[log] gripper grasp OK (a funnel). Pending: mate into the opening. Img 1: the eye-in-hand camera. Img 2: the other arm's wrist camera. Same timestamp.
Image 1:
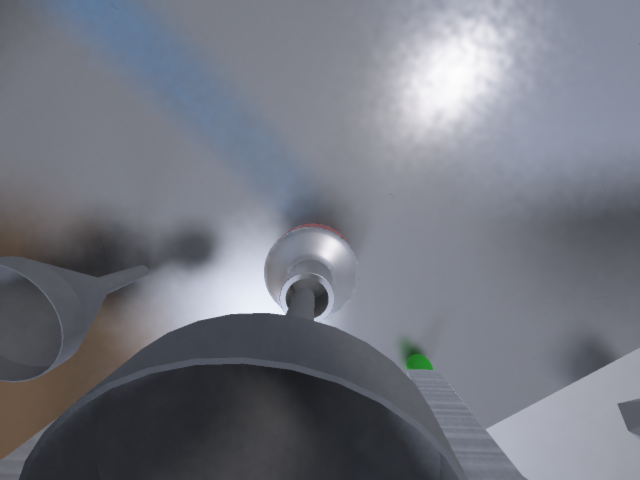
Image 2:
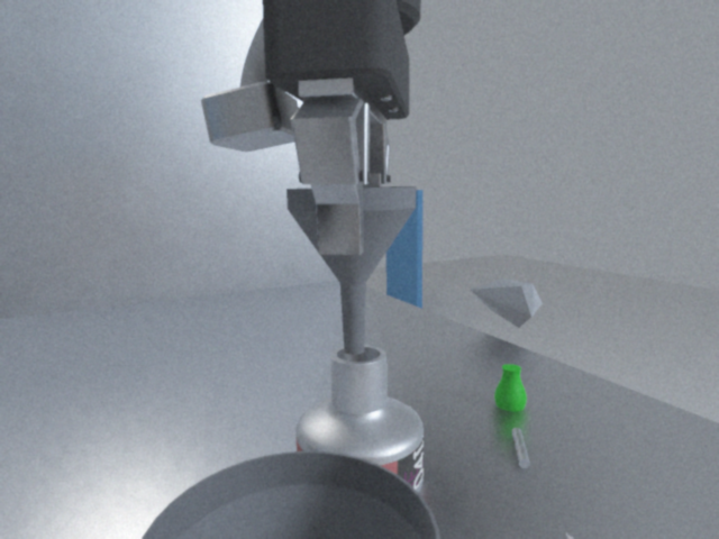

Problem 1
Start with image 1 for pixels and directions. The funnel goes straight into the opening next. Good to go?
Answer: Yes. It's lined up and straight, so guide it straight in.
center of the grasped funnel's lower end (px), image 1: [304, 297]
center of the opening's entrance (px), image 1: [307, 299]
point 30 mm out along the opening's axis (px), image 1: [301, 331]
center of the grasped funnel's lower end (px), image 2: [354, 351]
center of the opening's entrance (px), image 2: [358, 353]
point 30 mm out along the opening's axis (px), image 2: [357, 299]
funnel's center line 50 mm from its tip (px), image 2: [352, 258]
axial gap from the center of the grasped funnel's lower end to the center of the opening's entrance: 2 mm
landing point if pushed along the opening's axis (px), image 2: [354, 354]
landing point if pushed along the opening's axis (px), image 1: [304, 295]
